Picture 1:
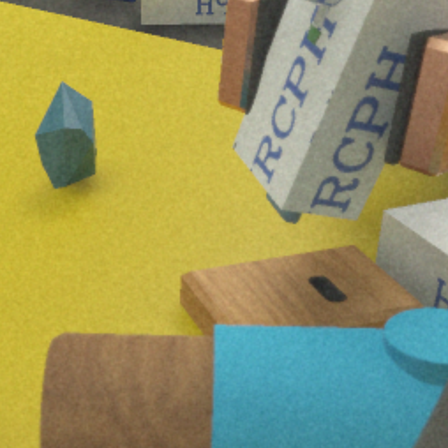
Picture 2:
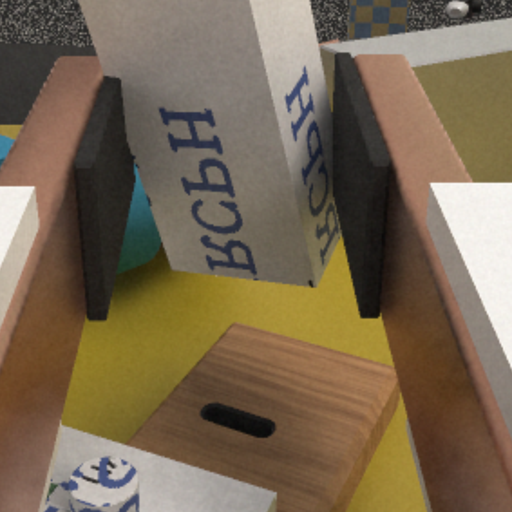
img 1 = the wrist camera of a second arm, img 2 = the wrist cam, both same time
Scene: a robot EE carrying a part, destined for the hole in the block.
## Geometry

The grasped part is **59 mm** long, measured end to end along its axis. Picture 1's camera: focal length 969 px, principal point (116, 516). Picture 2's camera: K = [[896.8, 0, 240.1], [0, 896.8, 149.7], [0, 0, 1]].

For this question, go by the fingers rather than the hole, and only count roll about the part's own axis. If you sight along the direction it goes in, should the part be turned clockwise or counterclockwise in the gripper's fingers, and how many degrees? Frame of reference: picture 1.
Counterclockwise, 24 degrees
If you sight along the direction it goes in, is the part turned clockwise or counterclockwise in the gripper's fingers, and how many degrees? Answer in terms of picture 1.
Clockwise, 24 degrees
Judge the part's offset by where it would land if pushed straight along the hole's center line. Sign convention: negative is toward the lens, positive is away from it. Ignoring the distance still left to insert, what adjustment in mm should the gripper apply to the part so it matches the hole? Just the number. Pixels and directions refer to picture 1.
7.3
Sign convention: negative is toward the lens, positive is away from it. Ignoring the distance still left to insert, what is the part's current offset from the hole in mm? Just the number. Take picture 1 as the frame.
-7.3
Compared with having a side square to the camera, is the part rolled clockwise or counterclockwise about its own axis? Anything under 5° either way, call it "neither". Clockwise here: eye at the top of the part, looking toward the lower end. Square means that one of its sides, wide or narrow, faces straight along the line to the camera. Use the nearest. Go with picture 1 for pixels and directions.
Counterclockwise
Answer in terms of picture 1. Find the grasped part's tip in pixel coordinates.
(281, 209)
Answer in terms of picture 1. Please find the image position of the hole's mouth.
(327, 288)
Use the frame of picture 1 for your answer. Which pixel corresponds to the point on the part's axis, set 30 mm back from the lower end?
(348, 56)
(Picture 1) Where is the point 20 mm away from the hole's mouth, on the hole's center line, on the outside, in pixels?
(339, 198)
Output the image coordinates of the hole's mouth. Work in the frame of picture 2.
(237, 419)
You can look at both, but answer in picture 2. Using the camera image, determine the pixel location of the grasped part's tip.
(269, 268)
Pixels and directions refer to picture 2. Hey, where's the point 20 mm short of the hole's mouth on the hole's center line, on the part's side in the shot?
(240, 309)
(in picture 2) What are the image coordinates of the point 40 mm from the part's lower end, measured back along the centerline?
(210, 50)
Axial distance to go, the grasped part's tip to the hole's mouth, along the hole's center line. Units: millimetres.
19.9 mm
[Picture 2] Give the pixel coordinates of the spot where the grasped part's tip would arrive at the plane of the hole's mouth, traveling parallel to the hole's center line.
(265, 372)
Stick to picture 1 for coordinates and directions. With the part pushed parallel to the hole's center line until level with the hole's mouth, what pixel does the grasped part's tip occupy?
(272, 301)
